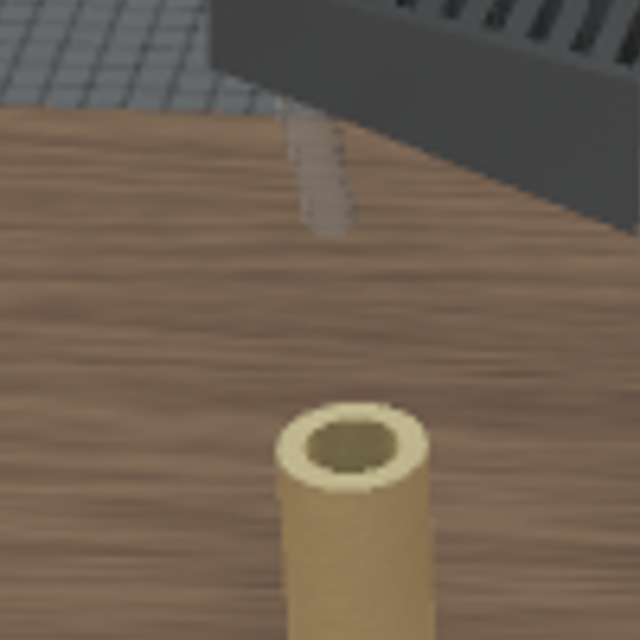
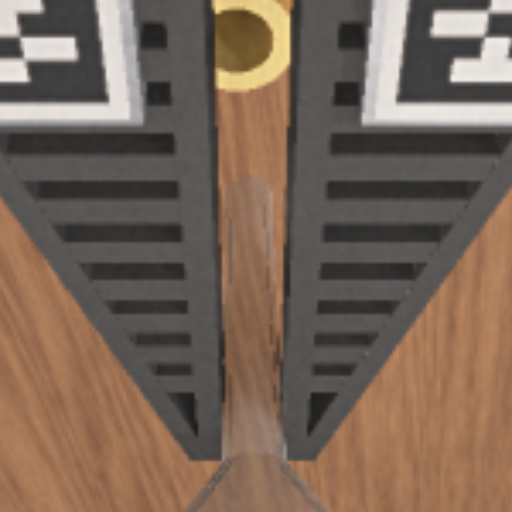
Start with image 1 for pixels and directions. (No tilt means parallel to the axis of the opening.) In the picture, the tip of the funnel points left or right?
right

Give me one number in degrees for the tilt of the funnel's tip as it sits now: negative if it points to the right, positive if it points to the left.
-9°

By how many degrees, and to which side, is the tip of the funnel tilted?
9° to the right

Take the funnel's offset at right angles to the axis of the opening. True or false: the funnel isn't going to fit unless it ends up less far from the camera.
False
